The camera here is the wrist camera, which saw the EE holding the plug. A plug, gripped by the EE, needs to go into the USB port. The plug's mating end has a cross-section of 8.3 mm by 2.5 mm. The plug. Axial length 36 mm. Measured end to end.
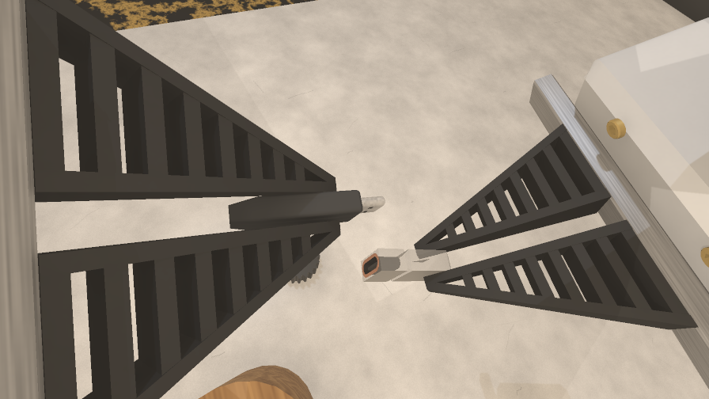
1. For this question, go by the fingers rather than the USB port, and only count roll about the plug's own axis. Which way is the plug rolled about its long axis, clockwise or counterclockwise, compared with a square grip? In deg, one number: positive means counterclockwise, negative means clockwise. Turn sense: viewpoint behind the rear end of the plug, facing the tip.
+13

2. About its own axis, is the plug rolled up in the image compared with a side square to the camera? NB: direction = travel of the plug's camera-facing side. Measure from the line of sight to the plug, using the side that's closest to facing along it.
yes

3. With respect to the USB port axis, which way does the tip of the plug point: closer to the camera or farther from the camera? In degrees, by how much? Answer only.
1° closer

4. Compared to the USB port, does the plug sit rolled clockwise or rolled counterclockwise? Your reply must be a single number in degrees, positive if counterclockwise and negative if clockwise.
-10

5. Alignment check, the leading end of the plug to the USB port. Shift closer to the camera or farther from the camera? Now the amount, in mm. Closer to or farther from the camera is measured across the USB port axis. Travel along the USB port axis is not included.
7 mm farther

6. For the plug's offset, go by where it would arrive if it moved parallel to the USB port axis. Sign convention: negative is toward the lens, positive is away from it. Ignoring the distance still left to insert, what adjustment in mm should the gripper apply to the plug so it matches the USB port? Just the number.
7

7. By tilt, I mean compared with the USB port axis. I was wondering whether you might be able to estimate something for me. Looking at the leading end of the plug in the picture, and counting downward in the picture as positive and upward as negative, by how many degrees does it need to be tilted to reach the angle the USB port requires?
+9°

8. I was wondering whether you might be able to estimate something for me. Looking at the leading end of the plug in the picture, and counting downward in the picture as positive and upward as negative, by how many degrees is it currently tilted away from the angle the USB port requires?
-9°
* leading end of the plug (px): [378, 204]
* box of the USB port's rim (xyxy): [363, 256, 377, 274]
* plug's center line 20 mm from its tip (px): [303, 210]
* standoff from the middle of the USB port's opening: 2 mm
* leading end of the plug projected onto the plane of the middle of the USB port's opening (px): [383, 204]
